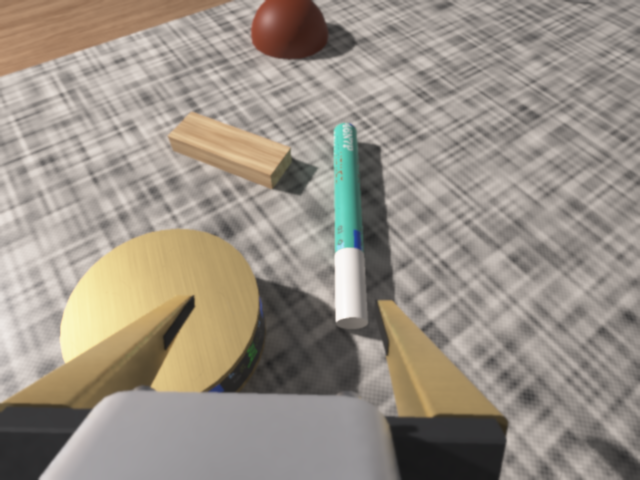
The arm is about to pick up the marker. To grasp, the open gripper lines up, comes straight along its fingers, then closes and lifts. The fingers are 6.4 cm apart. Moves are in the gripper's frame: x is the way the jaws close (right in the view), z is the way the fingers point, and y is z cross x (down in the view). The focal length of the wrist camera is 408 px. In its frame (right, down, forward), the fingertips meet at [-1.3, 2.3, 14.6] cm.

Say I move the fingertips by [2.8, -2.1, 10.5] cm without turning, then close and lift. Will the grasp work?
No

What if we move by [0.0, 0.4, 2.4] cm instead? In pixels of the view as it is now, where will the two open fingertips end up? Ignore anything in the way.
[212, 284] and [366, 288]

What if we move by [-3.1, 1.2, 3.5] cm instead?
[150, 290] and [294, 294]
